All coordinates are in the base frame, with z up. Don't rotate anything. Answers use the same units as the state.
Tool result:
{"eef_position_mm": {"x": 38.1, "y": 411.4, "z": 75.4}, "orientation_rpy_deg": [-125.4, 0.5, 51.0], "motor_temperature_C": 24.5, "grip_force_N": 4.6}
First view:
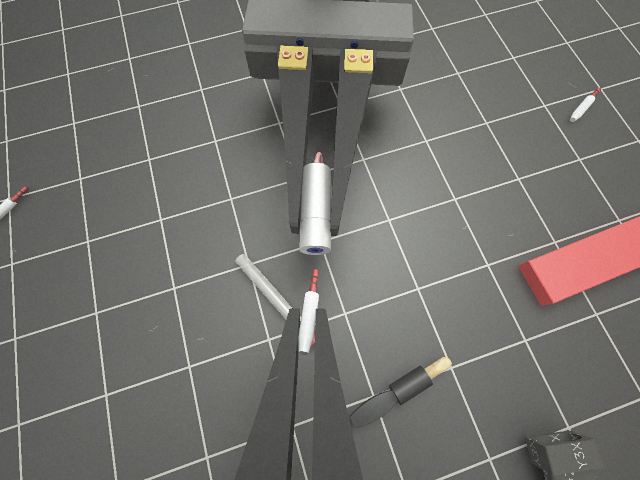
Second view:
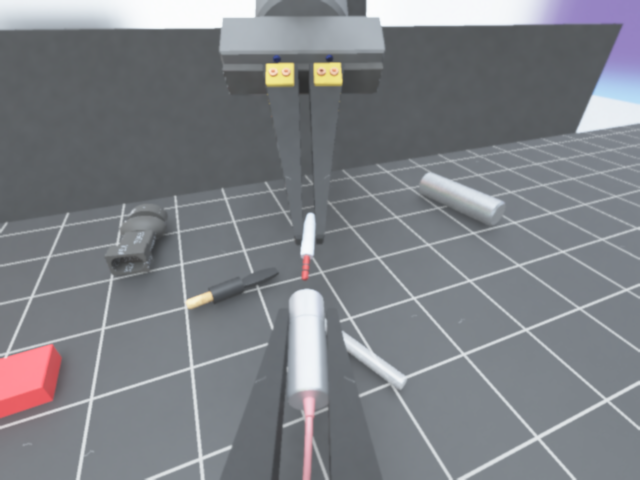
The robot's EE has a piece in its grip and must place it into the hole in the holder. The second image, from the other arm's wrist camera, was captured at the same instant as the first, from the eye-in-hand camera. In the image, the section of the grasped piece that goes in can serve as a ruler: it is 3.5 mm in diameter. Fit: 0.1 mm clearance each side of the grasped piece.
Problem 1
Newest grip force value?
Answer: 4.6 N

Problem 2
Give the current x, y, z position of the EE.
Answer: {"x": 38.1, "y": 411.4, "z": 75.4}
